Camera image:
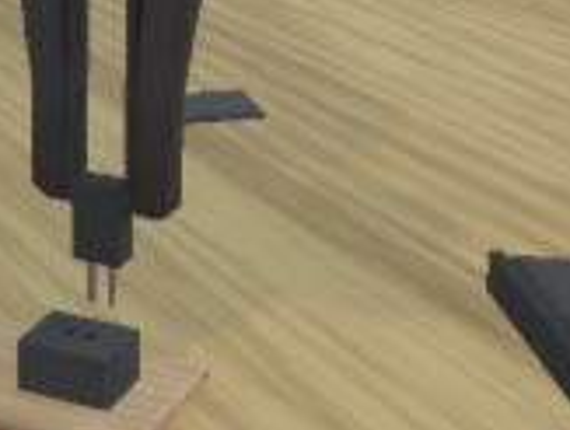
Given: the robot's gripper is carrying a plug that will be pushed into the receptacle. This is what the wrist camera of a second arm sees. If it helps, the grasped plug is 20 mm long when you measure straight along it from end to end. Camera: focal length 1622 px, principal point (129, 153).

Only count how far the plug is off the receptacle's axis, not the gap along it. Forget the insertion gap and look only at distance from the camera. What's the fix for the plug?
Move it toward the camera.
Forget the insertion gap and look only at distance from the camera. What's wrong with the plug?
Too far from the camera.
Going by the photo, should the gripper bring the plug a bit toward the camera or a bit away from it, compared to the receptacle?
A bit toward the camera, 5 mm.
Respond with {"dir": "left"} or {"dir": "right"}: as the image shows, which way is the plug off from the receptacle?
{"dir": "right"}
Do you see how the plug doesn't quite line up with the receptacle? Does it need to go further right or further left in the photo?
It needs to go further left.
